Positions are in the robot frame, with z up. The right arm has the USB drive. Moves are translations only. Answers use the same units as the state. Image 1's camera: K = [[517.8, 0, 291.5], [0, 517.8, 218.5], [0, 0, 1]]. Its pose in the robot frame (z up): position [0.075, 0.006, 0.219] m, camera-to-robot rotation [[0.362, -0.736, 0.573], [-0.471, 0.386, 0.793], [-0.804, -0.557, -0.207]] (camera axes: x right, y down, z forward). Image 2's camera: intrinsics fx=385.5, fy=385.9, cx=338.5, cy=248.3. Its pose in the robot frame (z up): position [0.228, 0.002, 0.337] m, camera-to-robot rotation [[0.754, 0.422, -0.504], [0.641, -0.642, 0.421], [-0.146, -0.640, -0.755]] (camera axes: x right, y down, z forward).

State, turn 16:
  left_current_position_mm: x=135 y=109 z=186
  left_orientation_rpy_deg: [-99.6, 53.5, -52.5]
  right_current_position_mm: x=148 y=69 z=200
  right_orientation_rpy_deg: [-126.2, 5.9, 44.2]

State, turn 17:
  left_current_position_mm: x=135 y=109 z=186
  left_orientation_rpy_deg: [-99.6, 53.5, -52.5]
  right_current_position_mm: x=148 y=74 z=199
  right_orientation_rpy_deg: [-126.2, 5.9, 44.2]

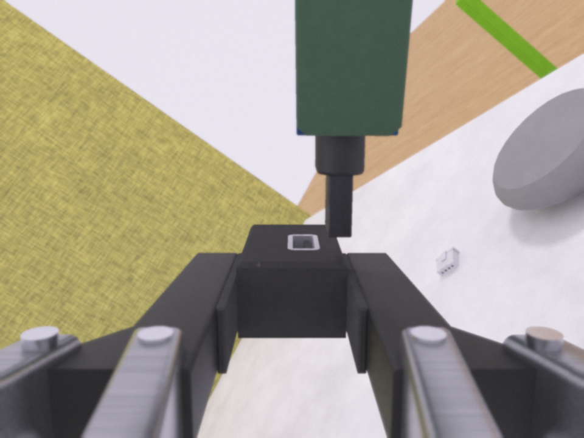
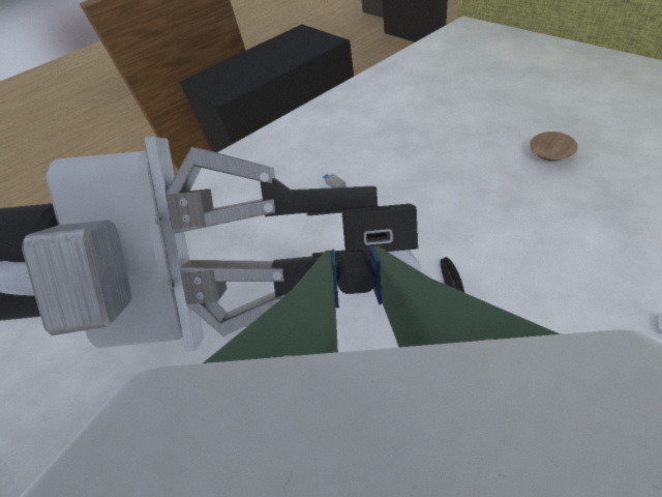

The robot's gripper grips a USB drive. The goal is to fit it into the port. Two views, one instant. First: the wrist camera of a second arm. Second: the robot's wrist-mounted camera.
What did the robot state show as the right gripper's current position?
x=148 y=74 z=199
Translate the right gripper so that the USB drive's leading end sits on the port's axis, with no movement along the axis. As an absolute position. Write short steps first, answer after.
Now at x=148 y=74 z=199
Move by x=8 y=13 z=4
x: 148 + 8 = 156
y: 74 + 13 = 87
z: 199 + 4 = 203
Final answer: x=156 y=87 z=203
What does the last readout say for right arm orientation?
[-126.2, 5.9, 44.2]
